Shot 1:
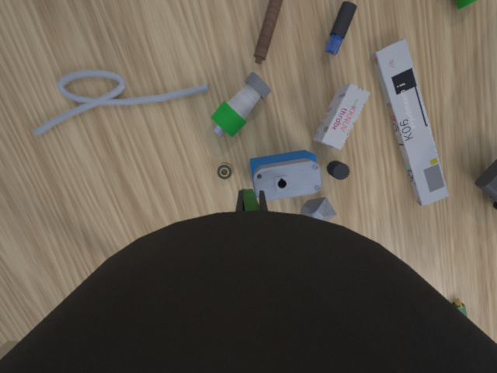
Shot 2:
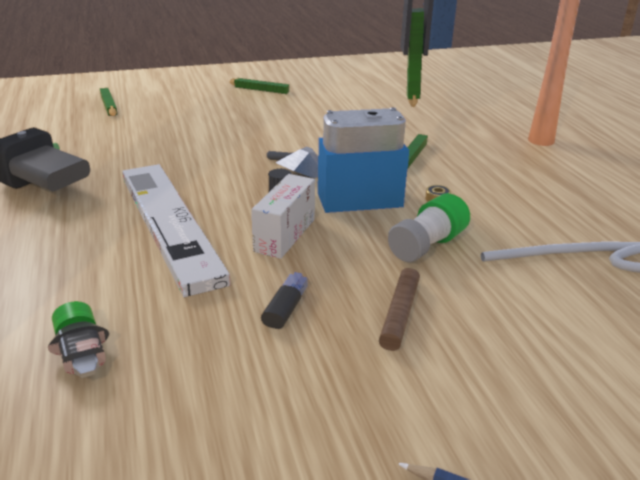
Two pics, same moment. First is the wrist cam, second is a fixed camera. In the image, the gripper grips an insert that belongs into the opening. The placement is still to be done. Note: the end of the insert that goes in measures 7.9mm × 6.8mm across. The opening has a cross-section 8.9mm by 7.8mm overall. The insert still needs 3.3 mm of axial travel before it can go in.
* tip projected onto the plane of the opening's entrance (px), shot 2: [412, 110]
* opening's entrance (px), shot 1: [282, 184]
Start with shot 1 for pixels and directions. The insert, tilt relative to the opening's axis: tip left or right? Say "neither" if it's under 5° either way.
neither
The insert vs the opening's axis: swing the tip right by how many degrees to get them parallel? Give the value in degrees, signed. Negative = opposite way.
4
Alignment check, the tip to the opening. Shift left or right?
right
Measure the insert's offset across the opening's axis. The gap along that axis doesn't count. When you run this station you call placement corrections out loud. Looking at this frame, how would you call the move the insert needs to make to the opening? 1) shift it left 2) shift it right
2
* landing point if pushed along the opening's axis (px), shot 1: [246, 191]
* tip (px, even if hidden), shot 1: [246, 192]
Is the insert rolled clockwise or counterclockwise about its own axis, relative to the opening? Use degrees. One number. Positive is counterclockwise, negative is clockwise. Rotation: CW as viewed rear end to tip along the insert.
-10
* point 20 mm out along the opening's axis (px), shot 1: [285, 189]
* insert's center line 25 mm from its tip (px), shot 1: [248, 199]
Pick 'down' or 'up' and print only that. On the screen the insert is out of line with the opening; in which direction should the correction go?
up
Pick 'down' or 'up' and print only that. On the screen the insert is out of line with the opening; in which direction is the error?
down
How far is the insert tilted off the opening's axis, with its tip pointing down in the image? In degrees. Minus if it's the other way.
3
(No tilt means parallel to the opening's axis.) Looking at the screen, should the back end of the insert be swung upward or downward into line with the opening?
downward
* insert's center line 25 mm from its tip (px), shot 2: [414, 73]
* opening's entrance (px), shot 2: [372, 113]
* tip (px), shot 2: [413, 106]
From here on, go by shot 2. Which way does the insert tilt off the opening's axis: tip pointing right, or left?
right
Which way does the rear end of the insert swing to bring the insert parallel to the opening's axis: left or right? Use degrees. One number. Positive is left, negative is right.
-3
